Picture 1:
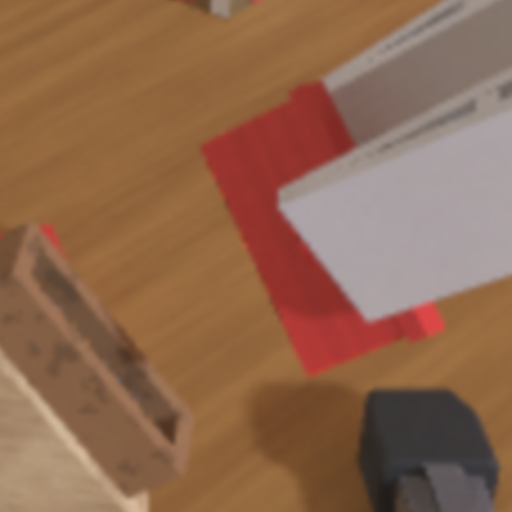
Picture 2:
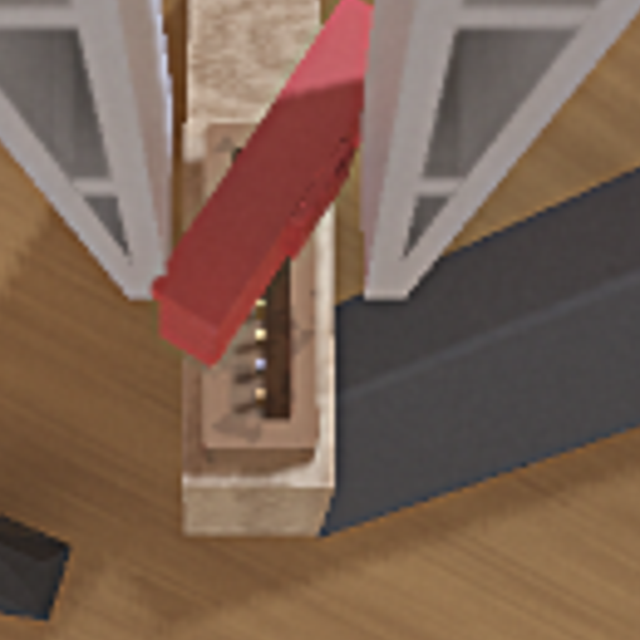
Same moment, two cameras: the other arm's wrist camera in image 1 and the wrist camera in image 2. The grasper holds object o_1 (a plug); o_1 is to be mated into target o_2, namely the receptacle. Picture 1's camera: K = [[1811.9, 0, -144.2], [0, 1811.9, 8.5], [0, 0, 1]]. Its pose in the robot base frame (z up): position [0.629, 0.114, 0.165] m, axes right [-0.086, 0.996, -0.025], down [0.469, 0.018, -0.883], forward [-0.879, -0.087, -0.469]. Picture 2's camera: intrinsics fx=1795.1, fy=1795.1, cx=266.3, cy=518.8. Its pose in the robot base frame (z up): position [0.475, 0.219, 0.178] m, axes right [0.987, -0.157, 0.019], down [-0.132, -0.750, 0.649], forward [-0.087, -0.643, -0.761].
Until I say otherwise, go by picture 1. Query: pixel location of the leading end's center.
(260, 256)

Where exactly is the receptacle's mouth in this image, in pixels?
(107, 347)

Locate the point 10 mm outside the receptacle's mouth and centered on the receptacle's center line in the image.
(178, 313)

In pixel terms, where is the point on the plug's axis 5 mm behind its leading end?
(300, 238)

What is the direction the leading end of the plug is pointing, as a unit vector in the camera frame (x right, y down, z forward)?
[-0.73, 0.46, 0.51]

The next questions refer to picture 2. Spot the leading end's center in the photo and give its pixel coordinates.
(271, 221)

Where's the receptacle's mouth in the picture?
(260, 283)

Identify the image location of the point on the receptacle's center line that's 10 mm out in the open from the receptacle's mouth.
(263, 247)

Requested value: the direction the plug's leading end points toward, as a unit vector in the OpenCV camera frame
[-0.07, 0.19, 0.98]

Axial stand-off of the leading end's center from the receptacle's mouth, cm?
2.2 cm

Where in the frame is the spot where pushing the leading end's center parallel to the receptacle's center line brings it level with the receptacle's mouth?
(263, 303)

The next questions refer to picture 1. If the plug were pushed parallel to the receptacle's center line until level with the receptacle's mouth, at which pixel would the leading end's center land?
(96, 335)

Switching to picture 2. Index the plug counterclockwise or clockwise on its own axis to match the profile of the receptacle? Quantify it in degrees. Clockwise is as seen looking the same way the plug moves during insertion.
32° counterclockwise

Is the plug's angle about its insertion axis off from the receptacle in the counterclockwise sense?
No.

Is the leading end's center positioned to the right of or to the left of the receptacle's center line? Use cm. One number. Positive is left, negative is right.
0.0

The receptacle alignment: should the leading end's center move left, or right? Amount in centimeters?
0.0 cm

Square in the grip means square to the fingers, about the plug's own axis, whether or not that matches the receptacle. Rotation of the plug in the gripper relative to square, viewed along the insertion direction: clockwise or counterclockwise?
Clockwise

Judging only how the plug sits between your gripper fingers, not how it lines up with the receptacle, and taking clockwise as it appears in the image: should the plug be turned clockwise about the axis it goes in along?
No

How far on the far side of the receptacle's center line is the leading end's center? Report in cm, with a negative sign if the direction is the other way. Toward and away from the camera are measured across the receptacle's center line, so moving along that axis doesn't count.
-0.2

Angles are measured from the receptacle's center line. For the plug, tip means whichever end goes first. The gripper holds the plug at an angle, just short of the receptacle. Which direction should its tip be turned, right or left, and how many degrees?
Right, 2 degrees

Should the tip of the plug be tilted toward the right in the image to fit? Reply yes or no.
yes
